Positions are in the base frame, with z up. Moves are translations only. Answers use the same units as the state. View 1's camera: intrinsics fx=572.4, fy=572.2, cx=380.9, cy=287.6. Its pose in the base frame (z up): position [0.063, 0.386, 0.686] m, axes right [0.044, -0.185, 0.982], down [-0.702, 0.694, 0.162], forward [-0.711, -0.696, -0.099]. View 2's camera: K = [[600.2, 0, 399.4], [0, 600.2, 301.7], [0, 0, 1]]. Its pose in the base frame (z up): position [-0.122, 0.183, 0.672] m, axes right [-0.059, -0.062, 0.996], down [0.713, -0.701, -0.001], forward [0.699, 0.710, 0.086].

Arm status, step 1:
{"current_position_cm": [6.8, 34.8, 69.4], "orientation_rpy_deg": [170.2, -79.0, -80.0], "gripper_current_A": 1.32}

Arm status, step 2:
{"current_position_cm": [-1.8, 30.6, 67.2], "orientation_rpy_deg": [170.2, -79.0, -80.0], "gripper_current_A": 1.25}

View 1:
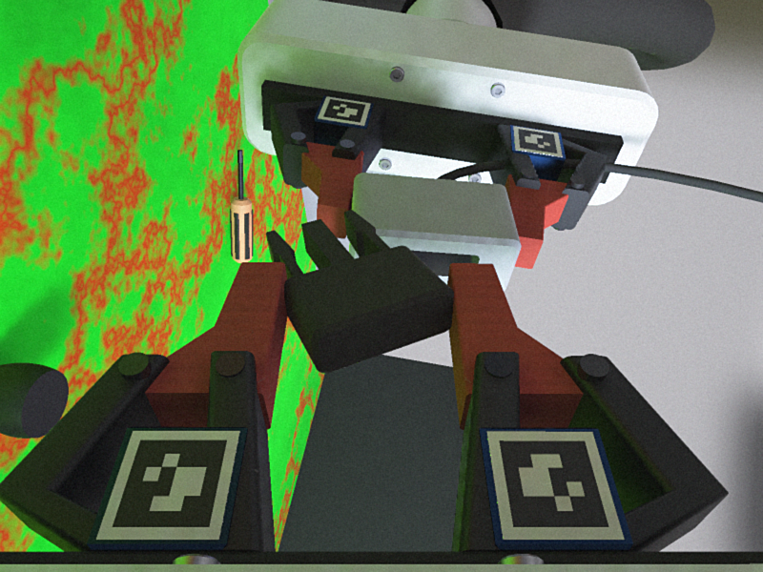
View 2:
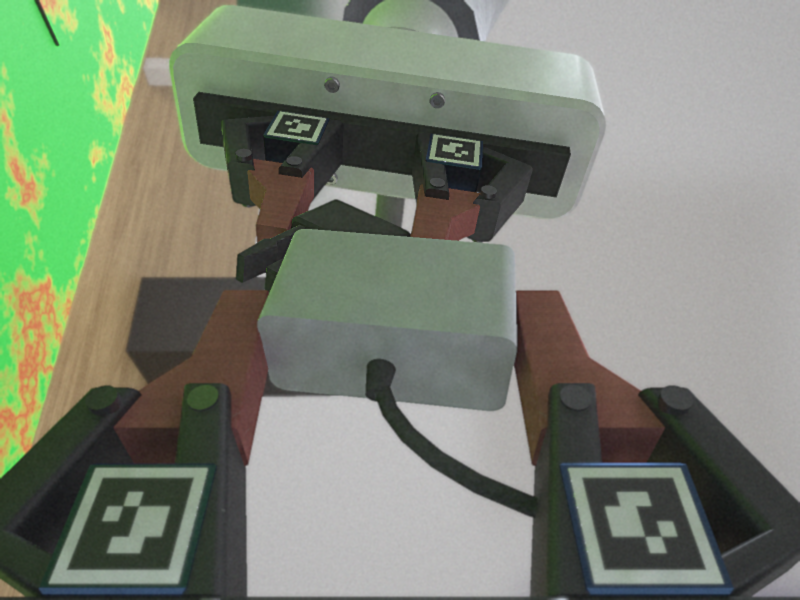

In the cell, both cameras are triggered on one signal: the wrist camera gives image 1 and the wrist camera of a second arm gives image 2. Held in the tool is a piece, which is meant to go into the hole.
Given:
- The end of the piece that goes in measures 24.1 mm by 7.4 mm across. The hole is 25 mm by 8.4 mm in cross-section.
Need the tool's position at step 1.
[6.8, 34.8, 69.4]

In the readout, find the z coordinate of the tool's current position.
67.2 cm

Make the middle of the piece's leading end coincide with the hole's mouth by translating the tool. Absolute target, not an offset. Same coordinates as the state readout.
[-3.1, 29.5, 70.0]
